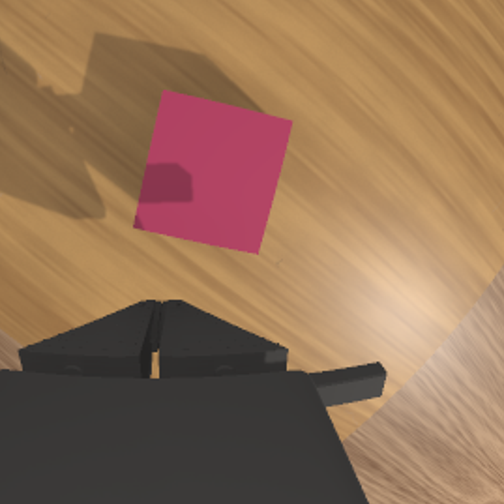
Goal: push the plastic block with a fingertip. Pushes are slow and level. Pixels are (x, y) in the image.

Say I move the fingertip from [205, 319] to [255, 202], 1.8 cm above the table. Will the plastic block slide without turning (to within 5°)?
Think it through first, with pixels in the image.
In the image, it goes mostly up.
The center of mass is at [209, 168].
The push's line passes right of the center of mass.
Pushing up, right of the center of mass, turns it counterclockwise.
Answer: No
